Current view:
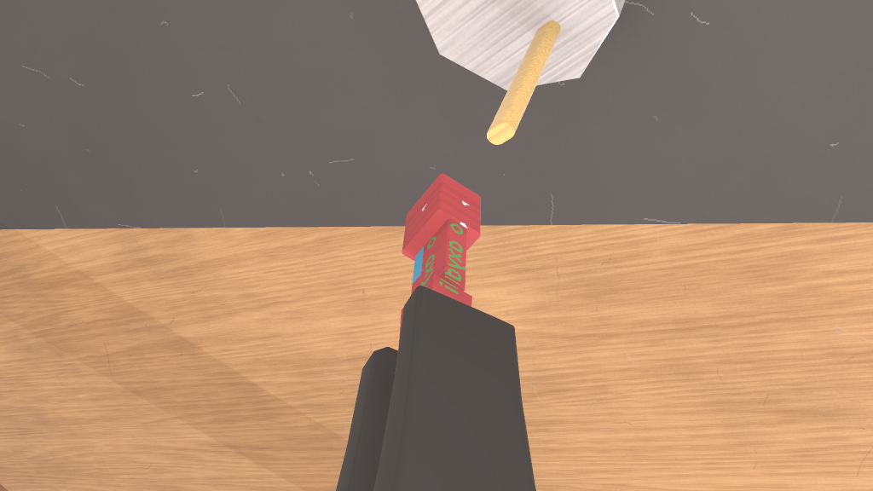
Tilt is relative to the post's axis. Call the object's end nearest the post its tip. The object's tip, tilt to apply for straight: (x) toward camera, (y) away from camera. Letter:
x
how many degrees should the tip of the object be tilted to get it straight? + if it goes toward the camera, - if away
+13°
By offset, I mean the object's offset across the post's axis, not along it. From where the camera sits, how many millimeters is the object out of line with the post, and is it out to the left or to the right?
3.8 mm, to the left
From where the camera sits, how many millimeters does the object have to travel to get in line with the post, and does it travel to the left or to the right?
3.8 mm, to the right
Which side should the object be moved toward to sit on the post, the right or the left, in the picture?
right
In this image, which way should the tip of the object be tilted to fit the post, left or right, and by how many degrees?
Right, 12 degrees
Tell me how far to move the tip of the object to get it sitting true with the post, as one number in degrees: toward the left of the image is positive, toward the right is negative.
-12°
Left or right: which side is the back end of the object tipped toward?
Right
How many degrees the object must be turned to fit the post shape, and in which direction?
10° clockwise
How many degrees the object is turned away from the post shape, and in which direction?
10° counterclockwise
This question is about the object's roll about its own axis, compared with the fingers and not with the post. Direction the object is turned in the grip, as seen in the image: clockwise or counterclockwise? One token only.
clockwise
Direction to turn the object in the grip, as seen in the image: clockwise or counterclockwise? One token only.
counterclockwise
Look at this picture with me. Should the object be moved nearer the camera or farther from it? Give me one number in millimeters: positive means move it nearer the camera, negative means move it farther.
-0.9 mm
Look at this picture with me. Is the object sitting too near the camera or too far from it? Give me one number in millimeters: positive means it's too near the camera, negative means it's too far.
+0.9 mm
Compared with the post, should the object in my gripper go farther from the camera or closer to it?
It should go farther from the camera.
